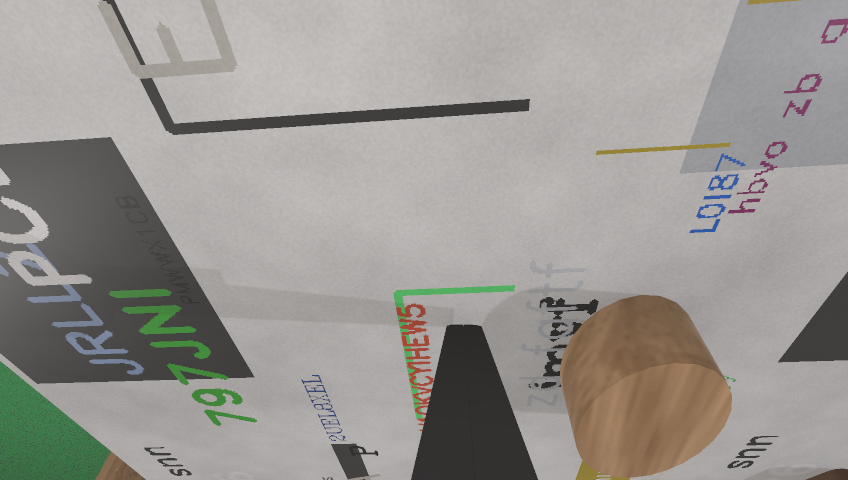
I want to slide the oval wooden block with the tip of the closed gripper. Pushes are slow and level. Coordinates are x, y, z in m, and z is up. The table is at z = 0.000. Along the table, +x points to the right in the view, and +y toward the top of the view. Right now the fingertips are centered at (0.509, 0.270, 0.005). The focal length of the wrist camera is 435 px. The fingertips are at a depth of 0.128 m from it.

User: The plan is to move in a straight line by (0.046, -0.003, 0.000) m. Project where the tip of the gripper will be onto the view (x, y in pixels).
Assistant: (616, 340)

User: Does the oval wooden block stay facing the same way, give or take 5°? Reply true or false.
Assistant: false

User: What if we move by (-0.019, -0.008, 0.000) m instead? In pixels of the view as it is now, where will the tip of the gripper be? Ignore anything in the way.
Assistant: (400, 348)
